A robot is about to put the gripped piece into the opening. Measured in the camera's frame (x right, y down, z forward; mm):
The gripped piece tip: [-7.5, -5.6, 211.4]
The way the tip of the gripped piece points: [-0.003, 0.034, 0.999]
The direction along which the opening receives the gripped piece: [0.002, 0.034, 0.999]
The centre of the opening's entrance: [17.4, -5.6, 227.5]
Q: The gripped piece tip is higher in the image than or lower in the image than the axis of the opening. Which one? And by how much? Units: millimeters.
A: Lower, 1 mm
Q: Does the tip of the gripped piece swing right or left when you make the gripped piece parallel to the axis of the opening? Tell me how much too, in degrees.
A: 0 degrees
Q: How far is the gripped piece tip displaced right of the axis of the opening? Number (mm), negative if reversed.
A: -25
